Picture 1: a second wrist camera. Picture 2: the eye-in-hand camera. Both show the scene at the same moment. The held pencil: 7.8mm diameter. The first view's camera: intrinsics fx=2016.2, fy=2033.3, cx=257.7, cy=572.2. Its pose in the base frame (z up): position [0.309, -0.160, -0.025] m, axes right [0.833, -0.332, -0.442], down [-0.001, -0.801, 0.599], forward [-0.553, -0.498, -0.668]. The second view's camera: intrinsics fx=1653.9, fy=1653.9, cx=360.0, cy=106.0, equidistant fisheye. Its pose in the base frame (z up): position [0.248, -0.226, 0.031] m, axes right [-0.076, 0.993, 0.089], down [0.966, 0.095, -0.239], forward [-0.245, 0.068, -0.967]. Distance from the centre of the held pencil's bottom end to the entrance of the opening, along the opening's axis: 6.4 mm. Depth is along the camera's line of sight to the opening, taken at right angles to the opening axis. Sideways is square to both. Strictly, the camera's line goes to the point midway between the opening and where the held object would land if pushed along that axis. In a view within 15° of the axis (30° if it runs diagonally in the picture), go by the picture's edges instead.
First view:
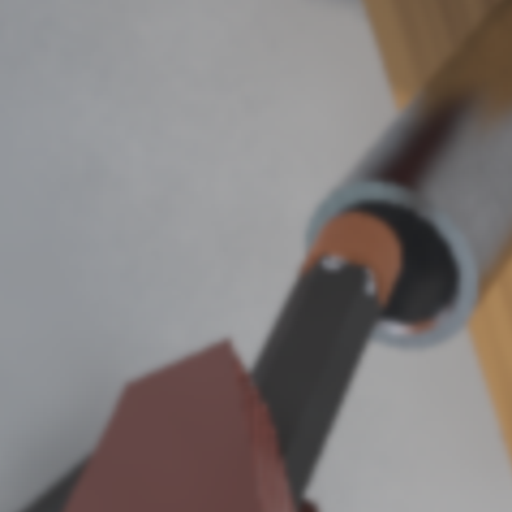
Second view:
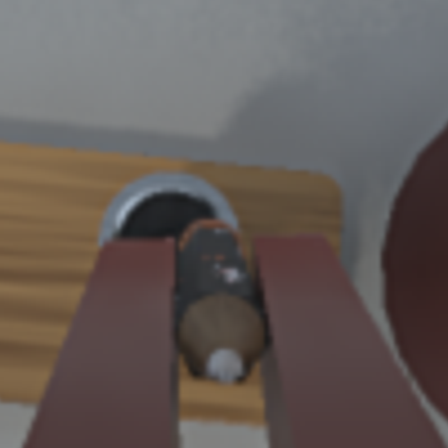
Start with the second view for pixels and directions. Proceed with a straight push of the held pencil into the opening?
No. Swing the held pencil's rear end 14° toward the top of the picture, pivoting on its leading end. Move the held pencil 5.2 mm left and 2.1 mm toward the top of the picture. Then guide it straight in.
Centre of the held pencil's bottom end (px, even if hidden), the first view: (359, 249)
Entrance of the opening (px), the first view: (389, 268)
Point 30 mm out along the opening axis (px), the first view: (244, 451)
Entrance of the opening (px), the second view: (169, 240)
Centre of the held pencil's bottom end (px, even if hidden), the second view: (211, 250)
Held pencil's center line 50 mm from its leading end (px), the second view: (217, 301)
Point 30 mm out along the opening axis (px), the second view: (162, 195)
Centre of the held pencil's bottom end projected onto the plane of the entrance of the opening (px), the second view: (211, 258)
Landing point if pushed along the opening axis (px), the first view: (388, 214)
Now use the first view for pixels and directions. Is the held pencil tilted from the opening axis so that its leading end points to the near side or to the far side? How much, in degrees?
Far side, 12°
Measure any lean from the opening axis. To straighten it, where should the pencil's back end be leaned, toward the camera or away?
It should be leaned away from the camera.
